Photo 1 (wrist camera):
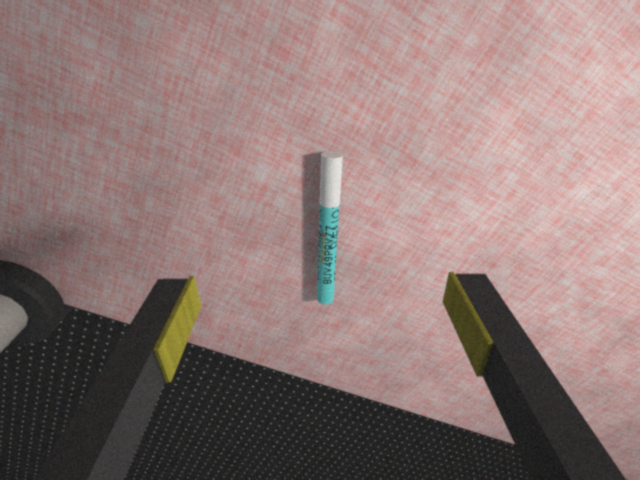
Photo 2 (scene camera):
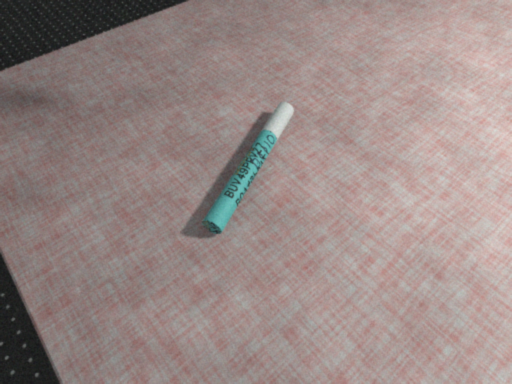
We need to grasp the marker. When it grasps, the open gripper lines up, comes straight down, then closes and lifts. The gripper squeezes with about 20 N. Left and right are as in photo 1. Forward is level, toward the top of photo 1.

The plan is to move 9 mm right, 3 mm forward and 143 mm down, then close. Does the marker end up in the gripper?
No

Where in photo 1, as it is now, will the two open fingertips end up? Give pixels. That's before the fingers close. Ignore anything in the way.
(264, 164) and (397, 162)

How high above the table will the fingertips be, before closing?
15 mm

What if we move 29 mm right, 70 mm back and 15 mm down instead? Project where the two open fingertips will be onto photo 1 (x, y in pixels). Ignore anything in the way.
(283, 373) and (465, 370)

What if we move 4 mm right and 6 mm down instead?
(213, 281) and (450, 277)
